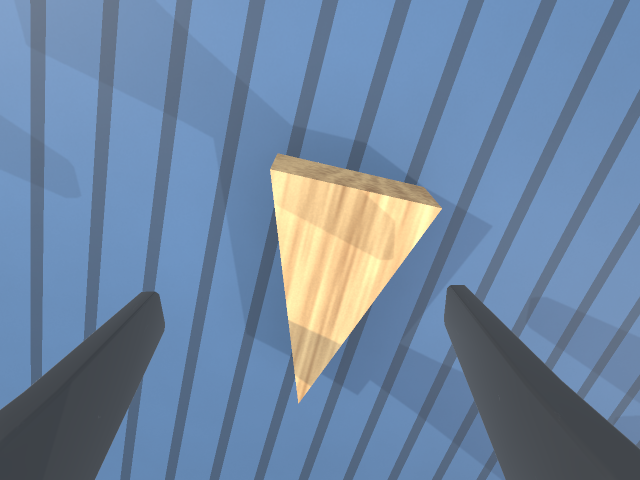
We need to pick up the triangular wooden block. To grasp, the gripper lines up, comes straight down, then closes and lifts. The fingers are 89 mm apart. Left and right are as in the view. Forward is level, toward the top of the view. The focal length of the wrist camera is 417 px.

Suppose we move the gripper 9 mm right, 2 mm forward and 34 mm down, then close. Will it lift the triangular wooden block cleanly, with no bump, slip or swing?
Yes
